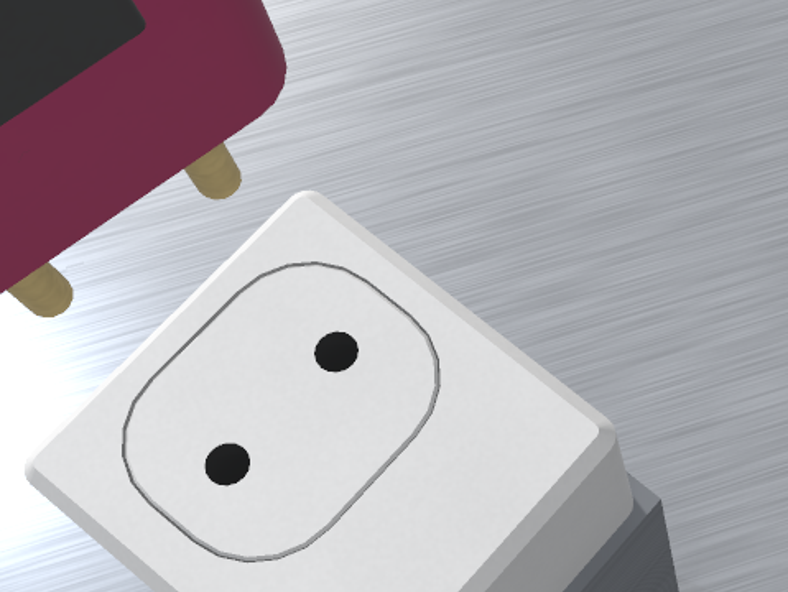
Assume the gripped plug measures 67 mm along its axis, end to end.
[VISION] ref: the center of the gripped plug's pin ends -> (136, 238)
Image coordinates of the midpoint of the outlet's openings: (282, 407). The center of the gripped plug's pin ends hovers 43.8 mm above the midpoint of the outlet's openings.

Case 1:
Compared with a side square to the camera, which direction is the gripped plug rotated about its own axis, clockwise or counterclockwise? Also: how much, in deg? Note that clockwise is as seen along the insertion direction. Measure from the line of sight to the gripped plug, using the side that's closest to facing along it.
0 degrees
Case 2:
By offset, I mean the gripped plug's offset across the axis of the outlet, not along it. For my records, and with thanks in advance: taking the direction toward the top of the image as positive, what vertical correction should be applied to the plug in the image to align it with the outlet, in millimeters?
-1.5 mm
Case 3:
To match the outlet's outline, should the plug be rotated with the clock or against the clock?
against
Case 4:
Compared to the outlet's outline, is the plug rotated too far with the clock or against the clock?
with
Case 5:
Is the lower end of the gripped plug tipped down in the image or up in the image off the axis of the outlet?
up
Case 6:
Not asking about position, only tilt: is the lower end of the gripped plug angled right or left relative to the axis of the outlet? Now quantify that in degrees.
5 degrees left
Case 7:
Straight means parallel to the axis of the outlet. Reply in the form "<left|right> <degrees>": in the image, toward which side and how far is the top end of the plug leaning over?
right 5
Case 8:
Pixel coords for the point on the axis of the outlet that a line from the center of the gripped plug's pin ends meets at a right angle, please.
(145, 252)
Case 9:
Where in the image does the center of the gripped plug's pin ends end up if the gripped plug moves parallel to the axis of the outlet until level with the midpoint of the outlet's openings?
(275, 396)
